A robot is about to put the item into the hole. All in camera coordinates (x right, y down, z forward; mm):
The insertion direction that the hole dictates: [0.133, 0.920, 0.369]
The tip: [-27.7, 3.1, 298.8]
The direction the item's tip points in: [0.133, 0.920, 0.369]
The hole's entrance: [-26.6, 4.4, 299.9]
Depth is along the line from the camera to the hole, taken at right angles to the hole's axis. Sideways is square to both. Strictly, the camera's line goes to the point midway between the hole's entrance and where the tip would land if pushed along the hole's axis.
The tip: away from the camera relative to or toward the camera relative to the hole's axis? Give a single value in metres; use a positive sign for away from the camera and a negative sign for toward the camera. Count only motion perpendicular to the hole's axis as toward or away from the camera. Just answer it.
-0.0004
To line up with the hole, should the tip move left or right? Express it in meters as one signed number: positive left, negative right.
-0.0010
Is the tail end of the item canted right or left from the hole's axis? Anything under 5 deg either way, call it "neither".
neither
